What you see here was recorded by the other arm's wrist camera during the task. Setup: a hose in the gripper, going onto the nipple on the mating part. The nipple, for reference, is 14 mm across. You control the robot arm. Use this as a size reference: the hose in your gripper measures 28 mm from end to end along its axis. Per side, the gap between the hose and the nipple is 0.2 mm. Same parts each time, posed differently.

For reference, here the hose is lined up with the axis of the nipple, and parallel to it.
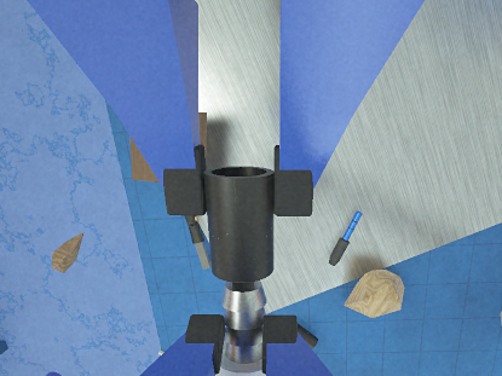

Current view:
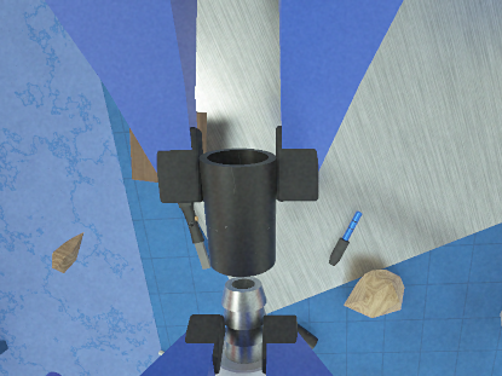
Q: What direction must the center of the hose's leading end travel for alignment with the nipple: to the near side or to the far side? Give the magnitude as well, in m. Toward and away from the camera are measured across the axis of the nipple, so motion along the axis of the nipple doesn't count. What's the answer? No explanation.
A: 0.0047 m to the far side
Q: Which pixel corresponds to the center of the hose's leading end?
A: x=243, y=260
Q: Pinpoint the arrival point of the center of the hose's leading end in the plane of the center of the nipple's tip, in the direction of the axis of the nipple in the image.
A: x=244, y=291

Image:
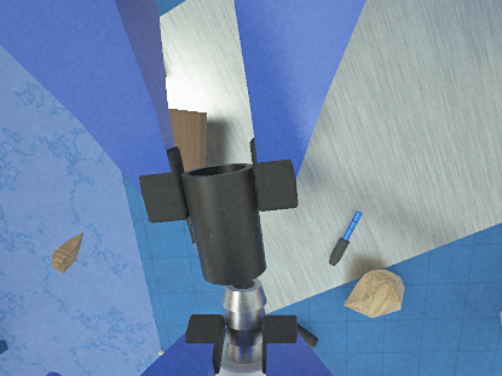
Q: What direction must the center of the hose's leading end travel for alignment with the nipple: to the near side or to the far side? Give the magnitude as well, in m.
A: 0.0033 m to the far side
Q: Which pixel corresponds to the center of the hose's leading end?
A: x=235, y=271
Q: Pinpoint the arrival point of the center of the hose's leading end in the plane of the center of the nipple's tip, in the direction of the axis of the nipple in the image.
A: x=235, y=289
